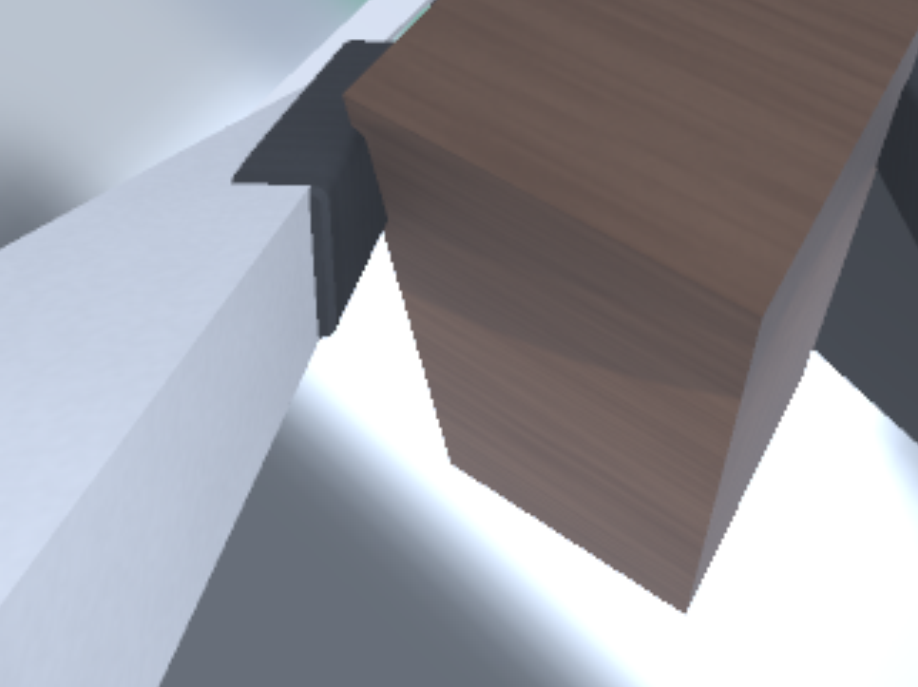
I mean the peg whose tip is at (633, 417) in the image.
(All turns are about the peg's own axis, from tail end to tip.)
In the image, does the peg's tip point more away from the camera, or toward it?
away
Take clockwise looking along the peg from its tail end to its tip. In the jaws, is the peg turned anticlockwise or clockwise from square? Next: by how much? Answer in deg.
clockwise, 29 degrees
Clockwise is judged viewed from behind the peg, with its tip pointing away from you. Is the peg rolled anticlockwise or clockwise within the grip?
clockwise
